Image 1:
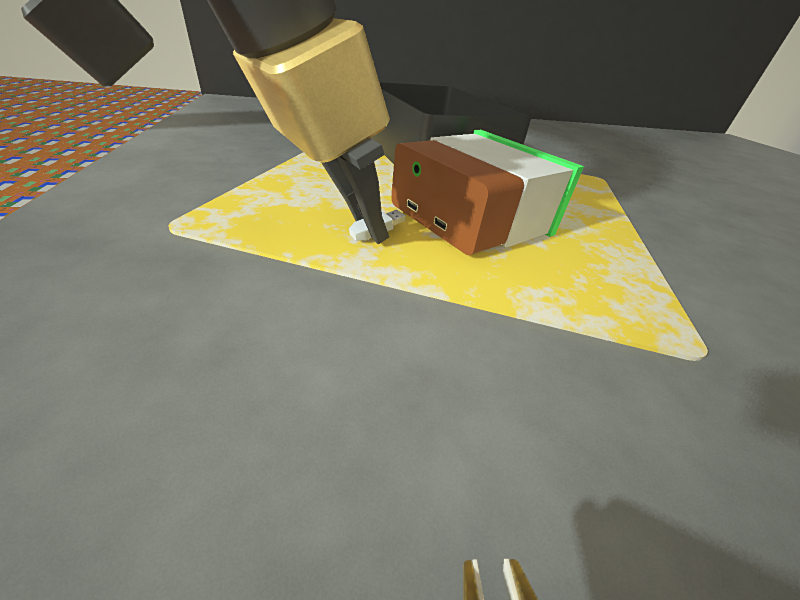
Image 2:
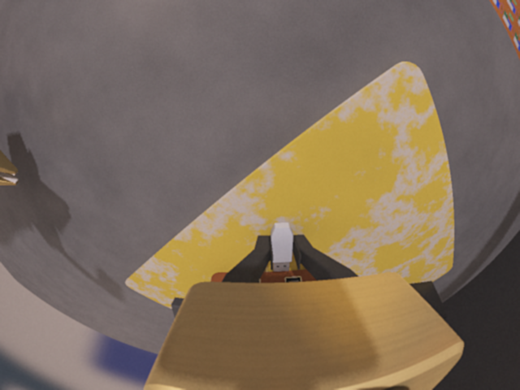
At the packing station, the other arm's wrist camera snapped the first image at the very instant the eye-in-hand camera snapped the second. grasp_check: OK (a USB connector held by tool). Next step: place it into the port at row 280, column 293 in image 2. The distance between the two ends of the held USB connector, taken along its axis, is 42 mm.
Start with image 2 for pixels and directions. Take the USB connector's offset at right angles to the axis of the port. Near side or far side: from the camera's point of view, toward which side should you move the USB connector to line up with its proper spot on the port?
Far side
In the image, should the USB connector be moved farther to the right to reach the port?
Yes
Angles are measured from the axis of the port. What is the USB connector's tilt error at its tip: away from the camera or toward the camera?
The tip is off by 9° toward the camera.
